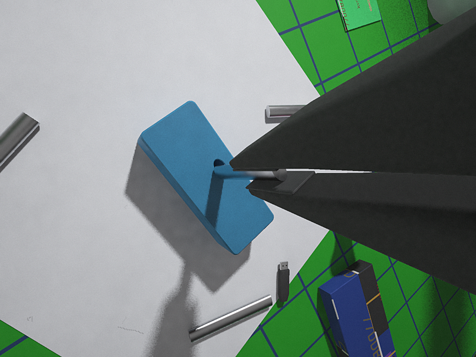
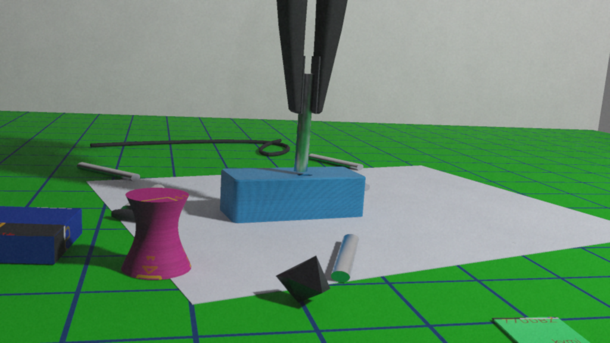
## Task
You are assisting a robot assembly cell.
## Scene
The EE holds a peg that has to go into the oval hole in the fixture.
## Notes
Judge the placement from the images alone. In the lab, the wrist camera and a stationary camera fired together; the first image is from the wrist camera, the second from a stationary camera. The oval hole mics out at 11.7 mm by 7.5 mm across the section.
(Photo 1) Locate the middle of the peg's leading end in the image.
(220, 172)

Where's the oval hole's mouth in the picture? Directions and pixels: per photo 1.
(220, 167)

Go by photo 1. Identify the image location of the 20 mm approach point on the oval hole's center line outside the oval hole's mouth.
(231, 166)

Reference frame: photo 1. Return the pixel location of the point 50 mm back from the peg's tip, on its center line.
(254, 171)

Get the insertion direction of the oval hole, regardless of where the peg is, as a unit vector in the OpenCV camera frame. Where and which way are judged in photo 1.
[-0.42, -0.02, 0.91]

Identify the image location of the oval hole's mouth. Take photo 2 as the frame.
(304, 174)

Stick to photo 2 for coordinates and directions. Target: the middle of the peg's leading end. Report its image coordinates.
(300, 171)

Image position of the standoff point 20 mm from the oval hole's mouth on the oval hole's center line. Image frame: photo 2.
(306, 148)

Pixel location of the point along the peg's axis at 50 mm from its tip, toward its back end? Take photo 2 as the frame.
(305, 105)

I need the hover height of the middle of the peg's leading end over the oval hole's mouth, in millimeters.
2.4 mm

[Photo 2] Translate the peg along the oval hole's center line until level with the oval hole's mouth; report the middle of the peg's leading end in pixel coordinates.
(300, 174)

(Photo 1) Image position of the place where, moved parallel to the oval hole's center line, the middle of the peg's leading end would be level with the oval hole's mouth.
(218, 172)

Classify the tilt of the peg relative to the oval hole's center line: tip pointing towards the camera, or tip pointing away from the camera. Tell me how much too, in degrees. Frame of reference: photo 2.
Away, 0.6°

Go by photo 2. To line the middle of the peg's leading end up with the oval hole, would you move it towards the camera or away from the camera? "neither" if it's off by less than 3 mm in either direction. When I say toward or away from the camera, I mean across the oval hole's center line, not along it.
neither

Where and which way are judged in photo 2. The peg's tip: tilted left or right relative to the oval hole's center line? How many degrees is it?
Left, 1.0°

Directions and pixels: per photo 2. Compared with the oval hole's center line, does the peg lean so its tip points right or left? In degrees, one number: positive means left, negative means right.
+1.0

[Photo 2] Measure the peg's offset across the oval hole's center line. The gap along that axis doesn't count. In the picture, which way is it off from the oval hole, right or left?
left

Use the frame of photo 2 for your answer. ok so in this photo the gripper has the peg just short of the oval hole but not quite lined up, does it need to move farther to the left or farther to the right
farther to the right
